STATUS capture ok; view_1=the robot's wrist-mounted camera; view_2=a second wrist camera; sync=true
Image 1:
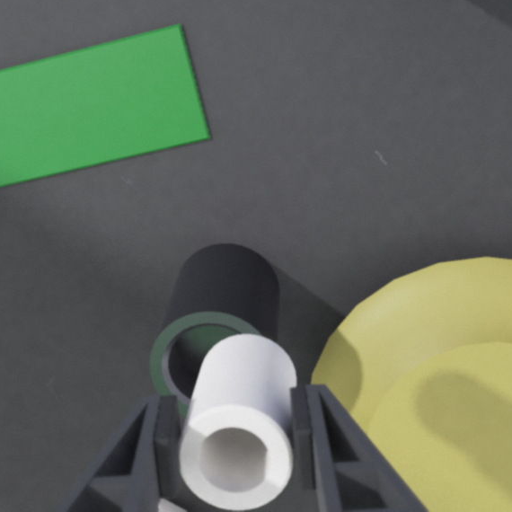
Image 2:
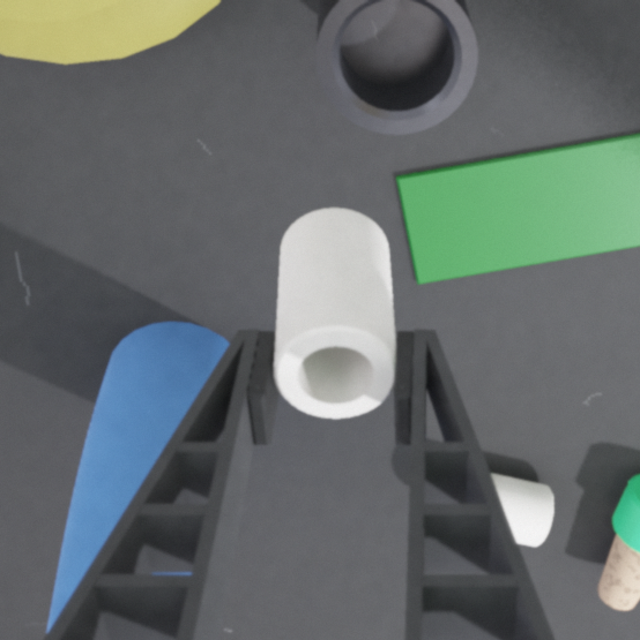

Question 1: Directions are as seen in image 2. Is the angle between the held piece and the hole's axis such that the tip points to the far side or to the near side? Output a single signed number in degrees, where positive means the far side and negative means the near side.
-6

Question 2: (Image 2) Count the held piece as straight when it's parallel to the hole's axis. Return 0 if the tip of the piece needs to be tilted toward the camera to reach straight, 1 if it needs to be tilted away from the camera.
1

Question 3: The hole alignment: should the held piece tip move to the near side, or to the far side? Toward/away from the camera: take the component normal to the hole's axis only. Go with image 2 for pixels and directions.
Near side

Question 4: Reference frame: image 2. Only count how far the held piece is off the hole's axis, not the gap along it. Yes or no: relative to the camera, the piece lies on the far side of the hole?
Yes

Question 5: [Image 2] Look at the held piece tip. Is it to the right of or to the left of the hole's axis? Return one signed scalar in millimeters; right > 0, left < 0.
-12

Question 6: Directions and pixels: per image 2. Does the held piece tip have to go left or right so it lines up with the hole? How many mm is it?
Right, 12 mm
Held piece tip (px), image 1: (248, 379)
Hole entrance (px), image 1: (212, 369)
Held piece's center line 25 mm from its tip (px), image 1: (236, 446)
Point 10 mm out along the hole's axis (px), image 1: (207, 391)
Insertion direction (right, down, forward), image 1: [0.11, -0.35, 0.93]
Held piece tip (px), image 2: (334, 253)
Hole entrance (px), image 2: (397, 59)
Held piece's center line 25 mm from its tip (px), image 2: (335, 355)
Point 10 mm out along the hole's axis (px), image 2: (399, 80)
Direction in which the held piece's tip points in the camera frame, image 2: [-0.08, -0.64, 0.76]
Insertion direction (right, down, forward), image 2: [-0.07, -0.56, 0.82]
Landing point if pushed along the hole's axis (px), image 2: (335, 153)
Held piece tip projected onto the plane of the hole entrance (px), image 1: (257, 294)
